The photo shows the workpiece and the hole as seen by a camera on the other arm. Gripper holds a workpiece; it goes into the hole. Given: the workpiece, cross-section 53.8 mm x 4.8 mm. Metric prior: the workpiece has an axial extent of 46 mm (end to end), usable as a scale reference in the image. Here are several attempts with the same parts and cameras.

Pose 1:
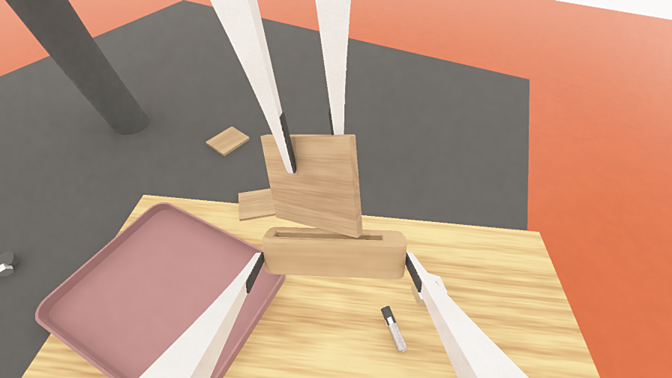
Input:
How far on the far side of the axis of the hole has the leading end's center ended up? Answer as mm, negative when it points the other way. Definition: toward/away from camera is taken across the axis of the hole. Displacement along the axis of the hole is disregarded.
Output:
3.5

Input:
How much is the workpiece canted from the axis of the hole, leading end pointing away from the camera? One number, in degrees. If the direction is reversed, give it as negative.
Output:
0

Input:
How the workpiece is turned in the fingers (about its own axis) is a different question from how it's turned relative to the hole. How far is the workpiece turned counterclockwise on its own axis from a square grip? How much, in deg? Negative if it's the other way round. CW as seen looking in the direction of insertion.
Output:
-32

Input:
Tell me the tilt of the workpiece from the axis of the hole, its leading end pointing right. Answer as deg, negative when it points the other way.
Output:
6

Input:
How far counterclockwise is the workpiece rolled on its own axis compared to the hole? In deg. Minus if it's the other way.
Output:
-32

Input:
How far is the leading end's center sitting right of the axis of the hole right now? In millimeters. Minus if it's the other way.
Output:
-6.3
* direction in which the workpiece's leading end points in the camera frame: [0.10, 0.94, 0.34]

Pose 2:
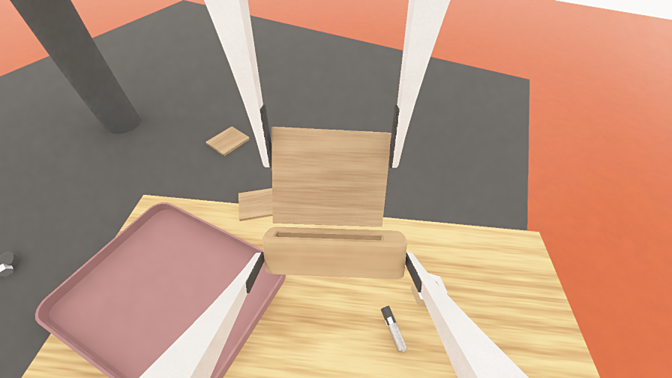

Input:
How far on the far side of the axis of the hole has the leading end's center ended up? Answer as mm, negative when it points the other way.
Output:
0.0

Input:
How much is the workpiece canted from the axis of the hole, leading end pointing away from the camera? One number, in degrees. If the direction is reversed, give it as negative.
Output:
-4

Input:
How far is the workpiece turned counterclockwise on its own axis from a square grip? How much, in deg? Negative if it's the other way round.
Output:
3

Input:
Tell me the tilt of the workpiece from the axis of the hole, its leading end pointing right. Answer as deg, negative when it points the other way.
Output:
-3

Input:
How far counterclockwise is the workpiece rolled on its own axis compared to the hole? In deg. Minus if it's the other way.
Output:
6

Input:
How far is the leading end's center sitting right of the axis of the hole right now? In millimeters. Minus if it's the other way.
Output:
0.0
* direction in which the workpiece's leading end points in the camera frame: [-0.05, 0.96, 0.28]

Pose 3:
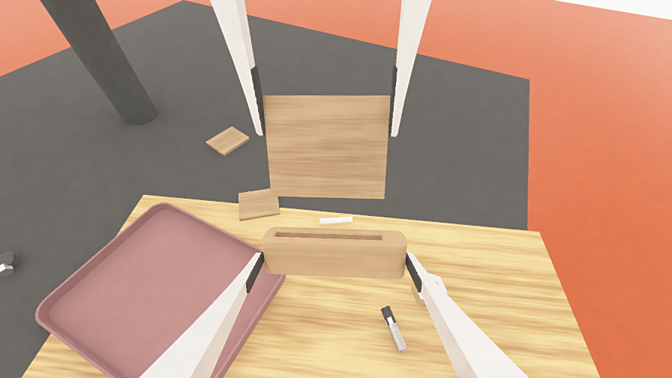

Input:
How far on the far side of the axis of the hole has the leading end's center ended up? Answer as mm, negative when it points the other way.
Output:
0.0

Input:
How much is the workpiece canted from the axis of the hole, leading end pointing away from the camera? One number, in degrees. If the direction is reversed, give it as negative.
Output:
0

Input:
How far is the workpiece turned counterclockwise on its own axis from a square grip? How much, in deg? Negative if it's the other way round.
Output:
0

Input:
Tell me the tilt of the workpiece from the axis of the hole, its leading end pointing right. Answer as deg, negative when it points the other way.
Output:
0

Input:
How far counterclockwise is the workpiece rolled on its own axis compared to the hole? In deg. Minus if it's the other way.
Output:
0

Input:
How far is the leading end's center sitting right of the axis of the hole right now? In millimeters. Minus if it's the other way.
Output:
0.0
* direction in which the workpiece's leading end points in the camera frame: [0.00, 0.94, 0.34]

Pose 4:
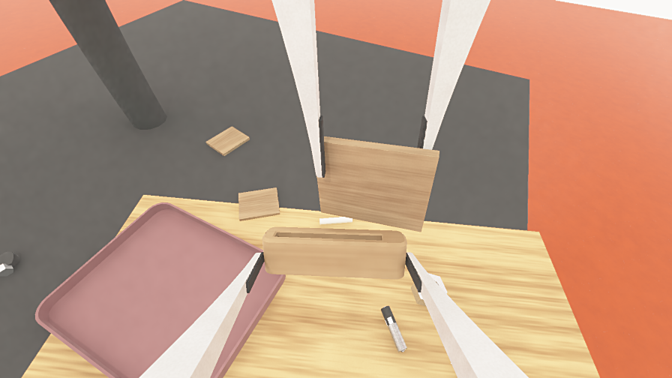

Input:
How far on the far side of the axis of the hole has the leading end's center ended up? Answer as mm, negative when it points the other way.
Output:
10.5

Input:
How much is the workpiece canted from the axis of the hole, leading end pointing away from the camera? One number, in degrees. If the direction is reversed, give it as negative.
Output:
22

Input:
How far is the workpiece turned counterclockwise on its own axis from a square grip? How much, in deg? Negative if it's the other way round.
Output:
-14

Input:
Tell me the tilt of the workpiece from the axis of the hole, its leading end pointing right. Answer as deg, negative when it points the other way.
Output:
1

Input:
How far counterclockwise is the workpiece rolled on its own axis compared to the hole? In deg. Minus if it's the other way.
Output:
-14

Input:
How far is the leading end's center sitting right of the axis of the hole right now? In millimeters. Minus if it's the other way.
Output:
21.6
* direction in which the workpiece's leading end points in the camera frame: [0.04, 0.75, 0.66]

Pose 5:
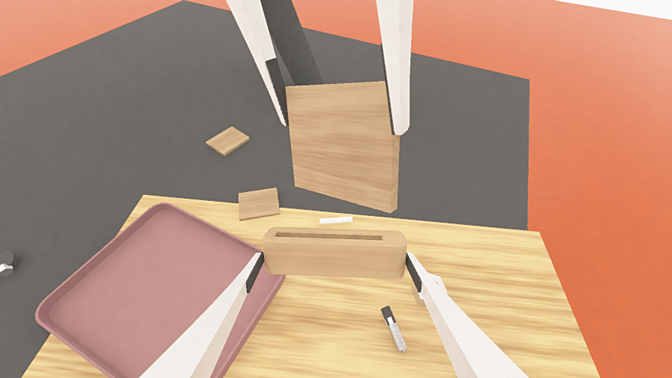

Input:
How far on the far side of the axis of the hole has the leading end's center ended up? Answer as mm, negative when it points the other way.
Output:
-12.3

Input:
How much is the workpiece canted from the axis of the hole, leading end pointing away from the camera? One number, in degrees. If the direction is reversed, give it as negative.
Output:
0

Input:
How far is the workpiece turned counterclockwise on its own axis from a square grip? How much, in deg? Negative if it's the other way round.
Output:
0

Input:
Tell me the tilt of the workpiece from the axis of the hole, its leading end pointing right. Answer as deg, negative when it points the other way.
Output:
2

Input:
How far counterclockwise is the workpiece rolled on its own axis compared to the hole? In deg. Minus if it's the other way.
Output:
-37

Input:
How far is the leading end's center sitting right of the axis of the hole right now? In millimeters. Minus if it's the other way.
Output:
5.6
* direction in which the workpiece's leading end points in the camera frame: [0.04, 0.94, 0.35]

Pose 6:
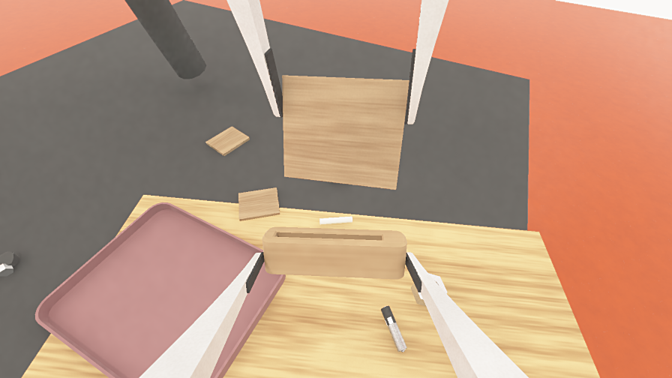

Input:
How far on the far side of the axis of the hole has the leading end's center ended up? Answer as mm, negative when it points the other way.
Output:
0.7

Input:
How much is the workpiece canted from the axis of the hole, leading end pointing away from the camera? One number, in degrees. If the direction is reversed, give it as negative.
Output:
0

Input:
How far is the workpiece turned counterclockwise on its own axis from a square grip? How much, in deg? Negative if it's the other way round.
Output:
0

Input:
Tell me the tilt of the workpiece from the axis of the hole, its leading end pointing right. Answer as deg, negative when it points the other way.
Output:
-3

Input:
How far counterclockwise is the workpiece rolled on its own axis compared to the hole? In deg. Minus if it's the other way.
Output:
-9

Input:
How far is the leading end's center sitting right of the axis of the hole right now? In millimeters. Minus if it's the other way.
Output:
5.5
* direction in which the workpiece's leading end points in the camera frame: [-0.05, 0.94, 0.35]

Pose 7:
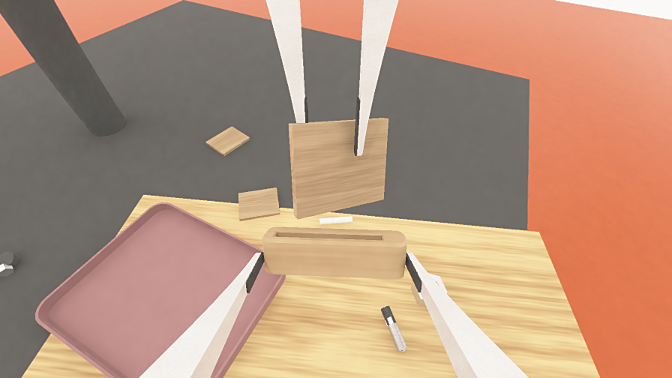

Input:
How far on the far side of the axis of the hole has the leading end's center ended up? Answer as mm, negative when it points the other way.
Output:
14.2

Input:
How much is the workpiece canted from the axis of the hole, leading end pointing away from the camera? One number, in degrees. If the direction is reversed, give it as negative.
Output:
0

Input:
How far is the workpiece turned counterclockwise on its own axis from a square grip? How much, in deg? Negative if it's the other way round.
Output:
27

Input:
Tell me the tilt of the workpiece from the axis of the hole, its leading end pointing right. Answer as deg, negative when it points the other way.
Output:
0

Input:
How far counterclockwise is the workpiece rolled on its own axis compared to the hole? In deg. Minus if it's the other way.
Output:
34

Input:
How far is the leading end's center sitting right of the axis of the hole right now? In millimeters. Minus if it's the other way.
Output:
7.4
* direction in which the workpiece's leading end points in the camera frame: [0.00, 0.94, 0.34]

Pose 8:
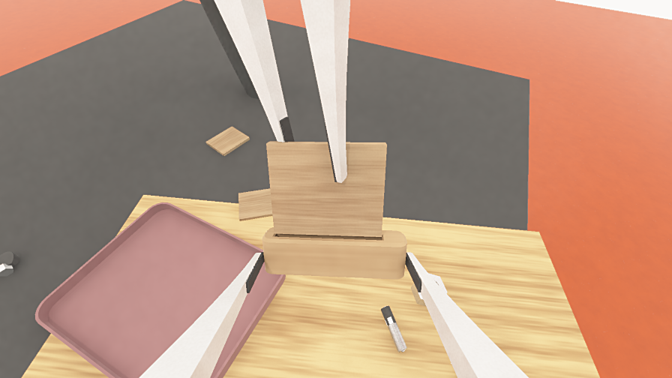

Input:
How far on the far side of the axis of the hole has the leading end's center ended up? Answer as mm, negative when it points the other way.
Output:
0.0

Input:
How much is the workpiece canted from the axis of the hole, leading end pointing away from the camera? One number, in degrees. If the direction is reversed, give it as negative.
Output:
0

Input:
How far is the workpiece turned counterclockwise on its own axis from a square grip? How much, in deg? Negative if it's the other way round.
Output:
27

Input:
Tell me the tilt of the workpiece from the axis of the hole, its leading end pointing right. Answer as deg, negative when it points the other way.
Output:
0

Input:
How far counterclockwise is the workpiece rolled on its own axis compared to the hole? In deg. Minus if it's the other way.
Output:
0

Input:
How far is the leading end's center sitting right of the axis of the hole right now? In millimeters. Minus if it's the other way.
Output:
-0.2
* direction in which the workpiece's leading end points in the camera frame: [0.00, 0.94, 0.34]
